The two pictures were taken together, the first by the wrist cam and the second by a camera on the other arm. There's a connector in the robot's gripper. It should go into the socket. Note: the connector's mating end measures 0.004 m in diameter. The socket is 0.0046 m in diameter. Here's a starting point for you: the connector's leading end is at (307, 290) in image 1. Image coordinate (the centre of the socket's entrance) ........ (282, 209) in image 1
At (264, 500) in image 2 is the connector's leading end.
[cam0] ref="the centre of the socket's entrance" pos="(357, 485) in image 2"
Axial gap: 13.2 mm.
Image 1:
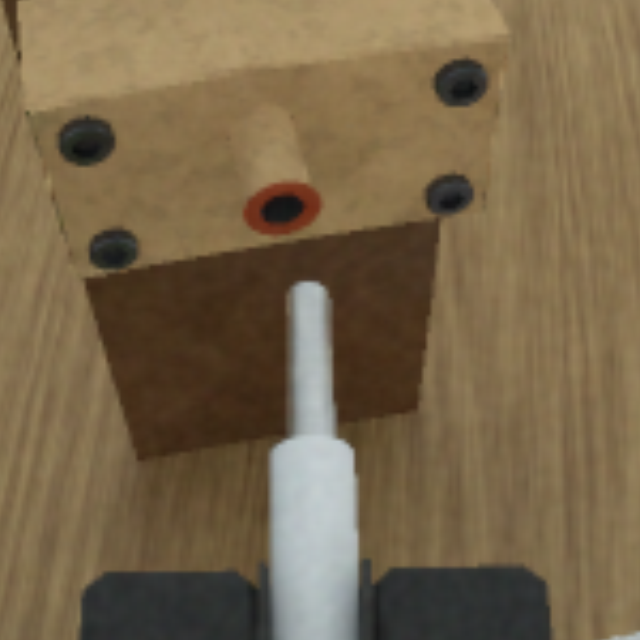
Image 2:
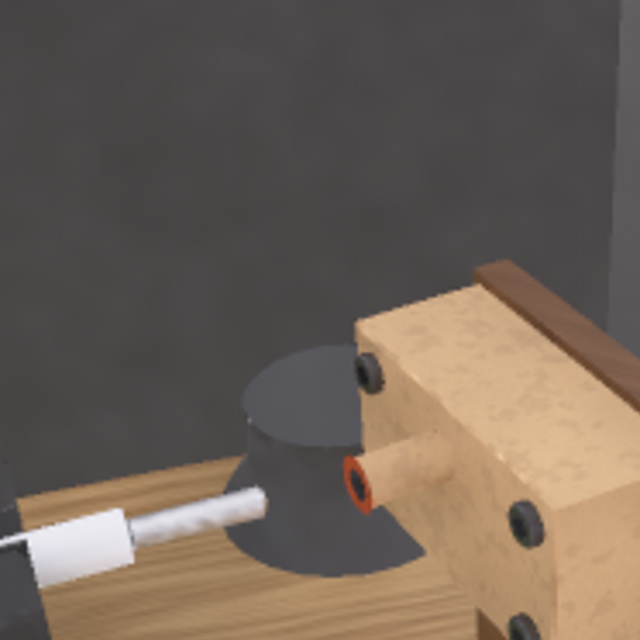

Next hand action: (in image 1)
Swing the connector's tail end 10 degrees right, pivoting on its tip. Shift the connector 2.8 mm away from the camera. Then slide it straight in.
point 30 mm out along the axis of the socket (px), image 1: (347, 457)
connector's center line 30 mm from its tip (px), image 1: (314, 586)
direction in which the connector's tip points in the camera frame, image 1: [0.02, -0.91, 0.42]
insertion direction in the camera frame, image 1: [-0.16, -0.89, 0.43]
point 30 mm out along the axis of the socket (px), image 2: (146, 563)
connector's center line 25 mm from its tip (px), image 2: (73, 549)
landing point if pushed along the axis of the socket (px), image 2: (356, 467)
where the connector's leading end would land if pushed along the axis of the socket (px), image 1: (280, 190)
